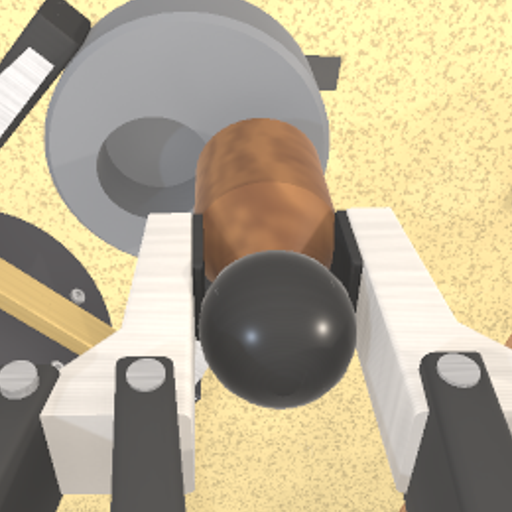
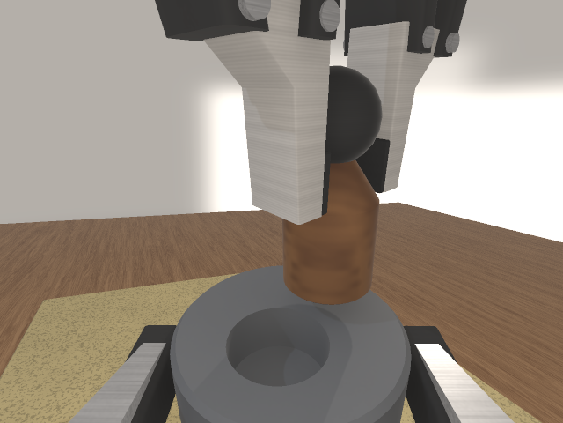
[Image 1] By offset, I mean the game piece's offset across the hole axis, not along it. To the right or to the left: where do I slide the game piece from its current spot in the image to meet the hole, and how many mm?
To the left, 21.8 mm

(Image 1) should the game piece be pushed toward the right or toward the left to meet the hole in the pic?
toward the left

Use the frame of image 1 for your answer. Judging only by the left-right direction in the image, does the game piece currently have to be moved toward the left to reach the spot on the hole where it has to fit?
Yes

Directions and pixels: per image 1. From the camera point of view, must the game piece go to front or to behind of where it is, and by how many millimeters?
To behind, 3.5 mm

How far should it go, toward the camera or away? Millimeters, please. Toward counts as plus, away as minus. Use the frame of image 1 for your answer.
-3.5 mm
